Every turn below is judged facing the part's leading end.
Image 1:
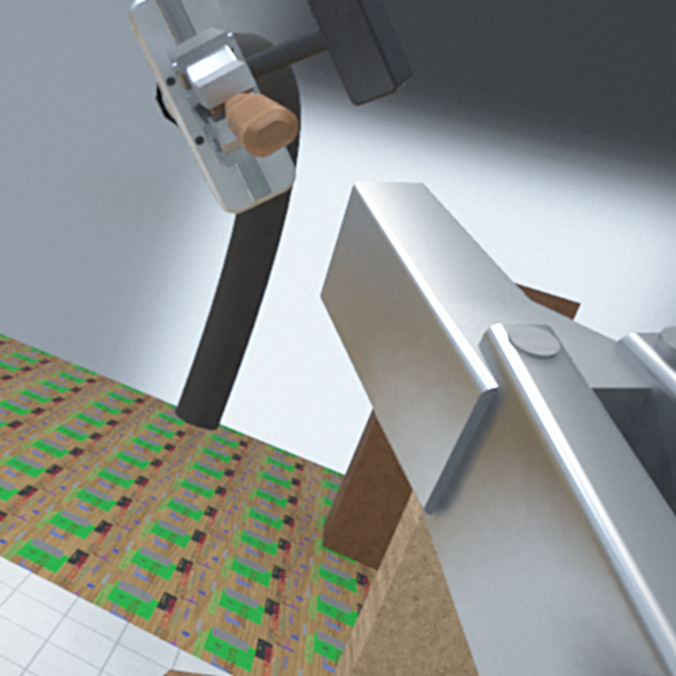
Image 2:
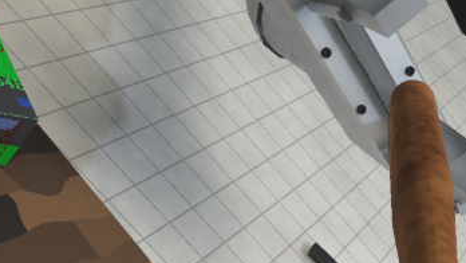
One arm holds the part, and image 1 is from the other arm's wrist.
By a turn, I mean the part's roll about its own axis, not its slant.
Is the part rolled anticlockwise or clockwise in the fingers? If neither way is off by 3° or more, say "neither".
Anticlockwise
